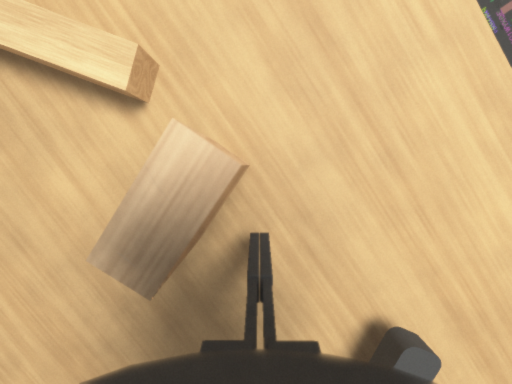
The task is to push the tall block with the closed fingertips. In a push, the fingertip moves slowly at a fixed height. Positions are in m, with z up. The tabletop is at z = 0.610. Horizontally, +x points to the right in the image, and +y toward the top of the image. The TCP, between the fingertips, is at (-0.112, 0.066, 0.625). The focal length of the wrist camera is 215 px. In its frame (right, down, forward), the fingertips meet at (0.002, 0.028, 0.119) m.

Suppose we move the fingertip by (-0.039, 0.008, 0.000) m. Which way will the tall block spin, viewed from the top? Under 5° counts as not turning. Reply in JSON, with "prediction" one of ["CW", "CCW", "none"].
{"prediction": "CW"}

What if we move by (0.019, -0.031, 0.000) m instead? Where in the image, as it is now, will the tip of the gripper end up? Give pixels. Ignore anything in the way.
(293, 295)

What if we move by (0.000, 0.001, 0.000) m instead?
(259, 241)
